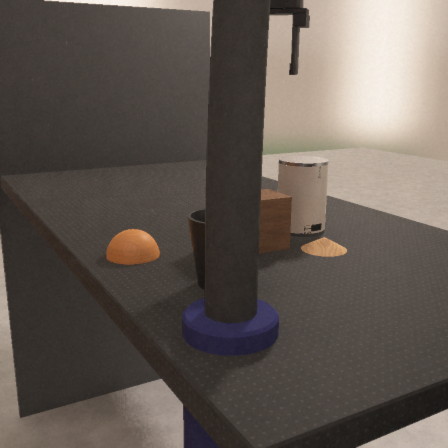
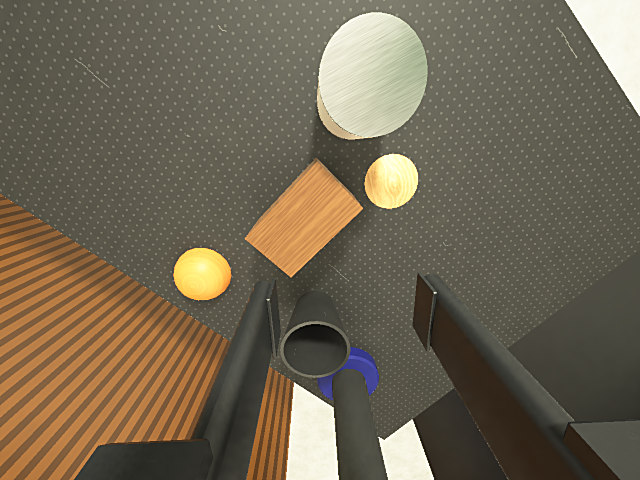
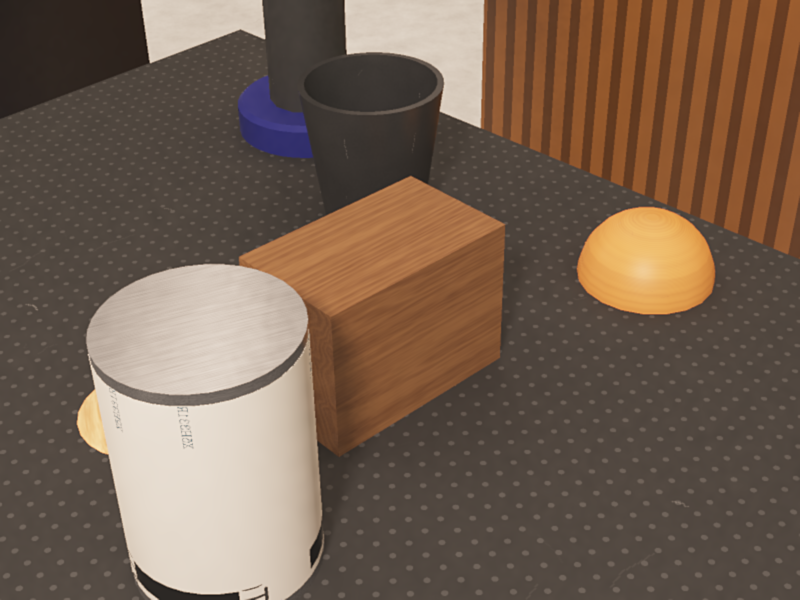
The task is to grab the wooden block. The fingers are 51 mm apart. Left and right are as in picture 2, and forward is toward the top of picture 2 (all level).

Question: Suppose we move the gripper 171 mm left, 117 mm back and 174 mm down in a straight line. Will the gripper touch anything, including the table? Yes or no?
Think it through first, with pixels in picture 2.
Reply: Path of the gripper's tip: (346, 302) to (172, 309)
Height above the table: 232 mm to 58 mm
Nothing is in the way.
Answer: No
